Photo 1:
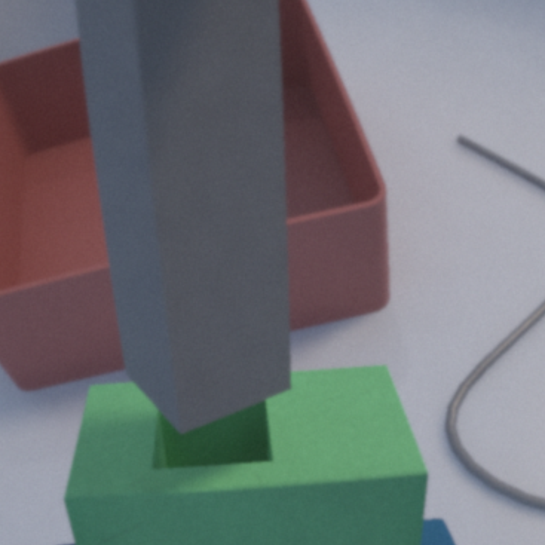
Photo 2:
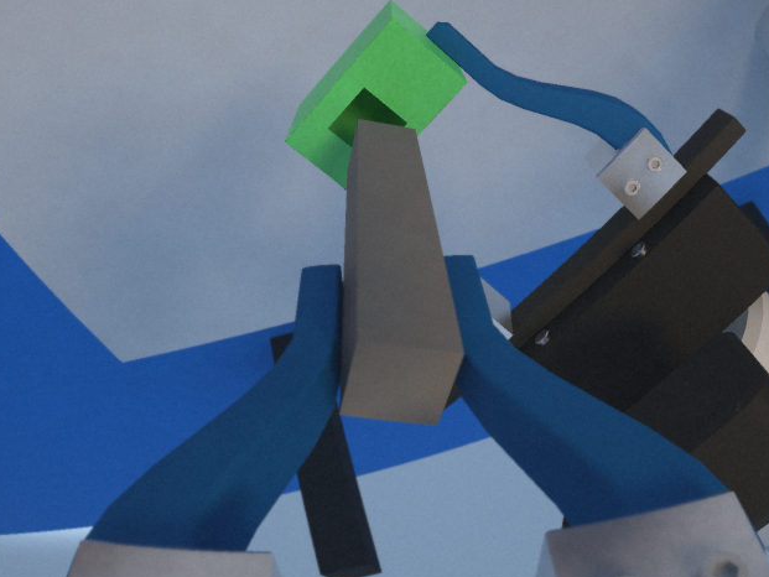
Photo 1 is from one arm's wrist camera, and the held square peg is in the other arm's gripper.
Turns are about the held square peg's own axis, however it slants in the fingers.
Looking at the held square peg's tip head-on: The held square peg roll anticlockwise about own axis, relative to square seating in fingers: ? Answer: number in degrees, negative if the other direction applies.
15
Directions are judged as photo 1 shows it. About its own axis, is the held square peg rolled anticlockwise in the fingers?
no
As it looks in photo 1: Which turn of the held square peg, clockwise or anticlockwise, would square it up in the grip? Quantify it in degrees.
anticlockwise, 15 degrees
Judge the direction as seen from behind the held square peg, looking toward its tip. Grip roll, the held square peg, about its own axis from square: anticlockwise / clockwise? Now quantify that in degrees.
clockwise, 15 degrees
